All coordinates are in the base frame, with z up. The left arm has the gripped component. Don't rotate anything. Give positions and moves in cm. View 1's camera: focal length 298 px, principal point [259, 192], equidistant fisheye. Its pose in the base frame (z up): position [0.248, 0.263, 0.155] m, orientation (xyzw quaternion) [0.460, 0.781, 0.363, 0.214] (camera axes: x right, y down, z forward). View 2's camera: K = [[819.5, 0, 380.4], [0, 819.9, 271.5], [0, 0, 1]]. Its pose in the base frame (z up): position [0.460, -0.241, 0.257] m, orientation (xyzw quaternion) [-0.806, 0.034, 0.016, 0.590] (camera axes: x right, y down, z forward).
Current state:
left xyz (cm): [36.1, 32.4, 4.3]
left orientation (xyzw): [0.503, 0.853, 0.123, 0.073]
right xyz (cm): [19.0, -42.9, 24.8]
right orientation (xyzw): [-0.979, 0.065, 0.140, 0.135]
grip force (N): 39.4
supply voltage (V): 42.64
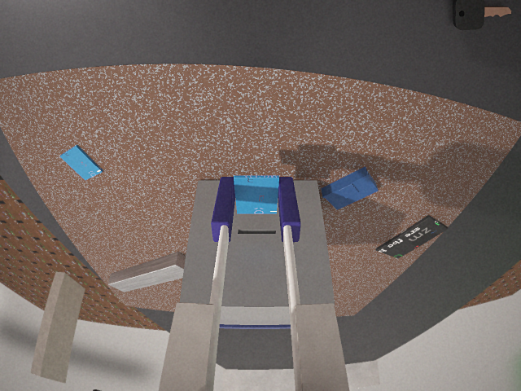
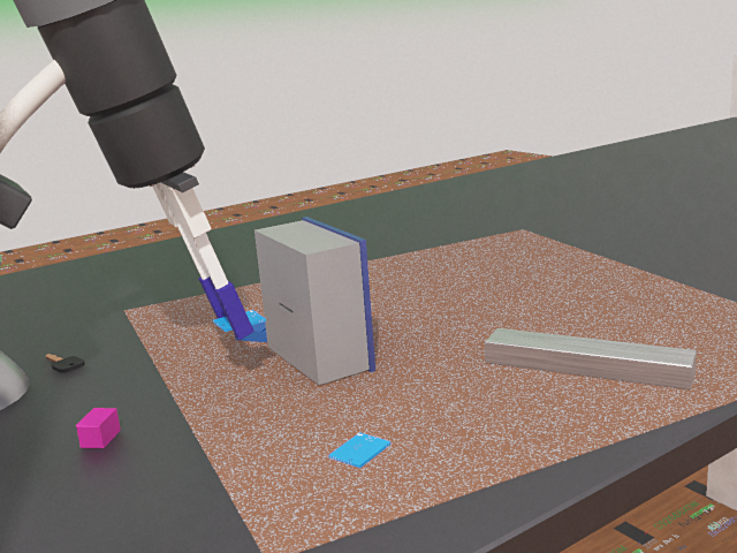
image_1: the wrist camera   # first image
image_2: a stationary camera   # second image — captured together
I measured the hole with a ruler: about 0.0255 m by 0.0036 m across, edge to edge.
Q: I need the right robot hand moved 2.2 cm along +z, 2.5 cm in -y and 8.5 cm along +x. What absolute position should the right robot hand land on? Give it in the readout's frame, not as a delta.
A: [27.5, -45.4, 27.0]
